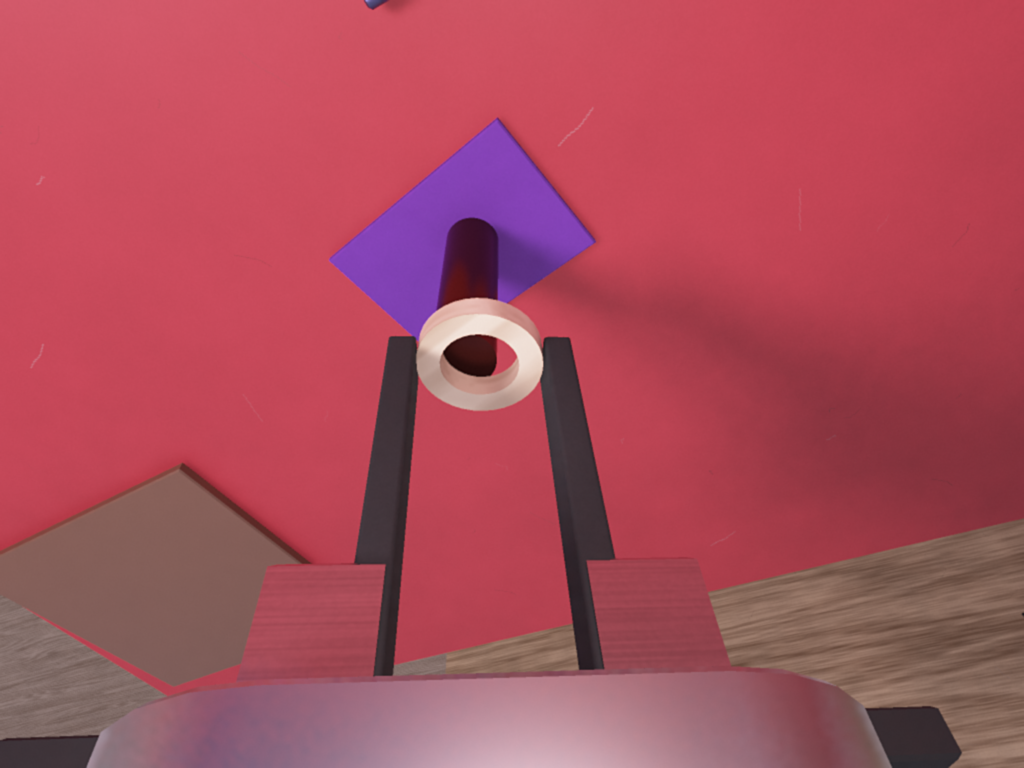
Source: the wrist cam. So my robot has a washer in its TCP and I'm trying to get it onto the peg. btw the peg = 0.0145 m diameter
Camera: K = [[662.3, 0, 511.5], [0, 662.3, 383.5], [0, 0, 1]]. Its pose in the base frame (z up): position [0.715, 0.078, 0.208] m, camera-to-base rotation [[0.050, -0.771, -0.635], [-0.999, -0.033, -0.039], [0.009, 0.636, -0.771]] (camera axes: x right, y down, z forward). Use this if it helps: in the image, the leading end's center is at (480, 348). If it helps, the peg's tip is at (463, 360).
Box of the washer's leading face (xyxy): [419, 297, 541, 392]
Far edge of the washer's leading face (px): (477, 392)
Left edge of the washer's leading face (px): (418, 343)
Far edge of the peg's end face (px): (461, 386)
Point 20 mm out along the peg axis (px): (458, 424)
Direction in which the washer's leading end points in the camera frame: [0.00, -0.67, 0.74]
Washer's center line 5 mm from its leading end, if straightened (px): (479, 363)
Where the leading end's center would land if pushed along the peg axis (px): (480, 340)
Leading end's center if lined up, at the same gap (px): (462, 368)

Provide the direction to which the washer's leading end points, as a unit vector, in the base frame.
[0.05, -0.01, -1.00]

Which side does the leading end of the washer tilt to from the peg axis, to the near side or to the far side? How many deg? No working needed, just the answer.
Near side, 3°

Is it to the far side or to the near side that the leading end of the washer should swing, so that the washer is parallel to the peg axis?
Far side

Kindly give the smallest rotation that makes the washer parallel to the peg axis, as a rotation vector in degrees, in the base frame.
[0, 3, 0]

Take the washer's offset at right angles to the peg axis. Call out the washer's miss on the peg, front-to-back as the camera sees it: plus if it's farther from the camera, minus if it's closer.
-5.6 mm

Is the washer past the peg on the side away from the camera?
No

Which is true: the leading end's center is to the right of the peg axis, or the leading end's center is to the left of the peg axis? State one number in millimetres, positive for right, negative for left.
+3.4

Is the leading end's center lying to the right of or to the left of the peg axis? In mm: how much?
Right, 3.4 mm

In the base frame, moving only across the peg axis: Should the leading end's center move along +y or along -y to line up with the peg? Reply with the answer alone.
+y
